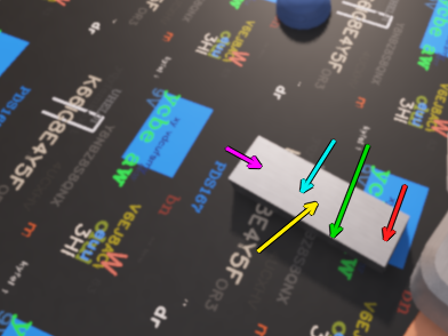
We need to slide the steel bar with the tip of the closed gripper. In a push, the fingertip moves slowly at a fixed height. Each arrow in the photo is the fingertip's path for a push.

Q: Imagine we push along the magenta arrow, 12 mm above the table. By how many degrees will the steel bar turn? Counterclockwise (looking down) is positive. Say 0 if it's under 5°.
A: 0
